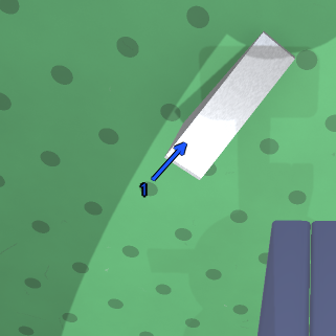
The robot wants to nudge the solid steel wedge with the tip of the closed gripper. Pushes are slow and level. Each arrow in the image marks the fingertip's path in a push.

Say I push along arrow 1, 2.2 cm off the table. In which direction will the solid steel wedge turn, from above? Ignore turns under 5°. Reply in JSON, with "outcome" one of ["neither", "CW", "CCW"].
{"outcome": "neither"}
